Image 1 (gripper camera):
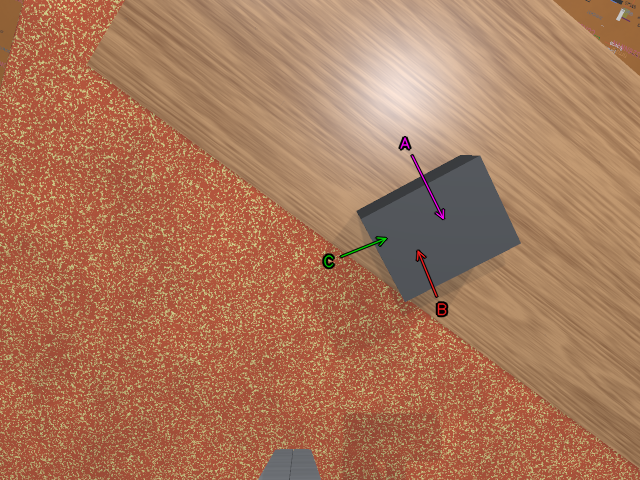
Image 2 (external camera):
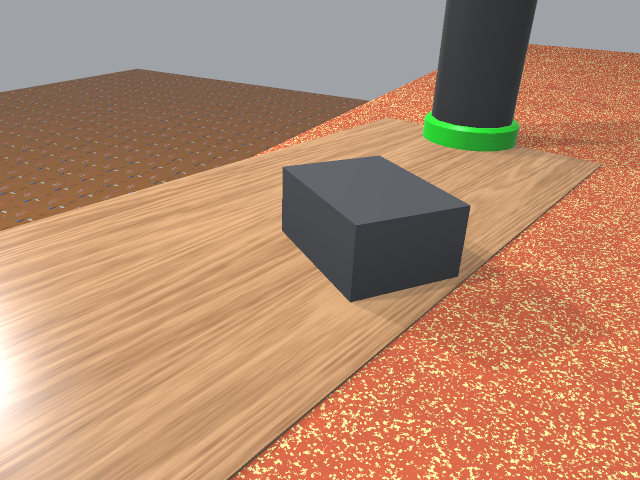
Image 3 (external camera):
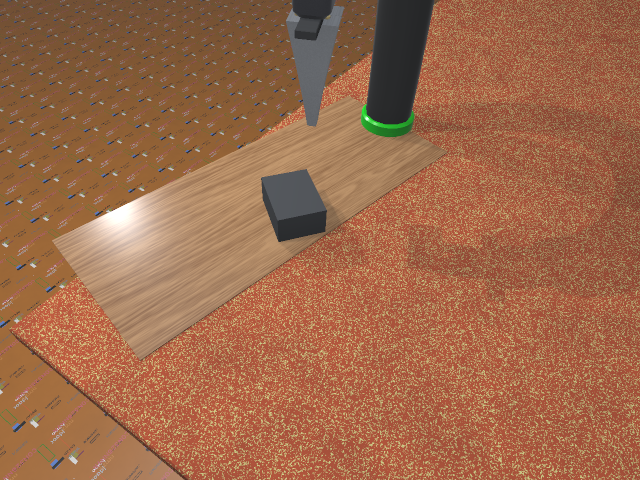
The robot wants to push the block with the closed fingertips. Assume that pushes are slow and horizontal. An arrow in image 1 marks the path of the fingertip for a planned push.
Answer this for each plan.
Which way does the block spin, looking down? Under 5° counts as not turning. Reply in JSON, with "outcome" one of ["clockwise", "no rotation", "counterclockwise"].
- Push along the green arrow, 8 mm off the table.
{"outcome": "no rotation"}
